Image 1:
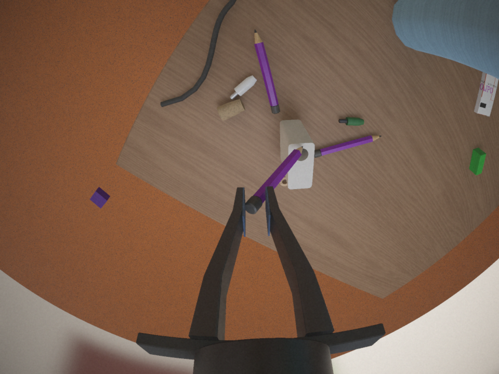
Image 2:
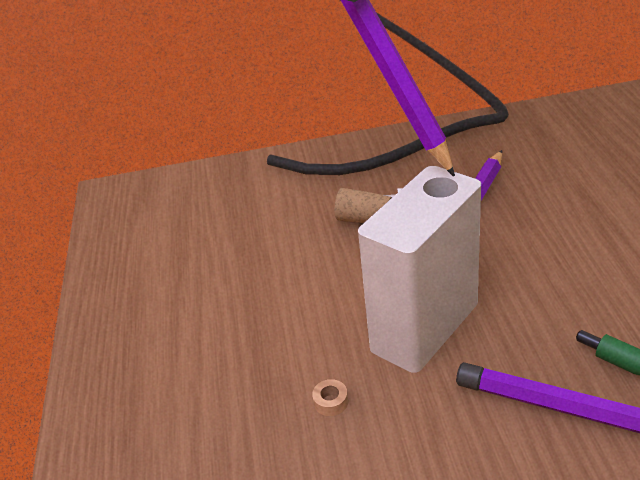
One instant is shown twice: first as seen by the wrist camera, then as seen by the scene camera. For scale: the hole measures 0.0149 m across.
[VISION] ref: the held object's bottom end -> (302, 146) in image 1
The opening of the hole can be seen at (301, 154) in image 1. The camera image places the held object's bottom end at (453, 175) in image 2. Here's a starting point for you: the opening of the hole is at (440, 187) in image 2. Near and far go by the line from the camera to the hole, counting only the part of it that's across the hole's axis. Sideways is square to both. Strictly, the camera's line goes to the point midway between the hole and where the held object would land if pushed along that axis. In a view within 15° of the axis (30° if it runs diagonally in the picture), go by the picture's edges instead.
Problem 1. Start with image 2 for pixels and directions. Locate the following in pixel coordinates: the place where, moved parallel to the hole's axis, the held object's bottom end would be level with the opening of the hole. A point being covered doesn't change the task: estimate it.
(453, 176)
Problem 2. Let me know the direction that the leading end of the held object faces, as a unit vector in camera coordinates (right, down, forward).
[0.52, 0.82, 0.26]
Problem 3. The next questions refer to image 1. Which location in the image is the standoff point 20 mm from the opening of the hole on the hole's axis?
(305, 164)
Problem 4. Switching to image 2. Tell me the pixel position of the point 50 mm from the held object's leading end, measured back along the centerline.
(397, 75)
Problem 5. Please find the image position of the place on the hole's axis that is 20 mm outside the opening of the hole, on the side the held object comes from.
(440, 147)
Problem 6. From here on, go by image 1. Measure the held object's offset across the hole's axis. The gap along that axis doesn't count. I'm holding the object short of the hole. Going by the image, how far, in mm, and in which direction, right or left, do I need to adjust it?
4.5 mm, left
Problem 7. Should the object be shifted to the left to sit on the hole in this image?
Yes
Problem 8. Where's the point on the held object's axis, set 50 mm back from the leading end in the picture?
(282, 171)
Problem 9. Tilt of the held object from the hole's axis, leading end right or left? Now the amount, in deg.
right, 30 deg
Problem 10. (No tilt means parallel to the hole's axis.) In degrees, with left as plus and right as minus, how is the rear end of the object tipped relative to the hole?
+30°
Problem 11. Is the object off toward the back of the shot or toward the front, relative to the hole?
Toward the front
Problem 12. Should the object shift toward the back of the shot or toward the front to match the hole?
Toward the back
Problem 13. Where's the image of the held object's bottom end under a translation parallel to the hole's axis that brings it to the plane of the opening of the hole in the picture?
(302, 146)
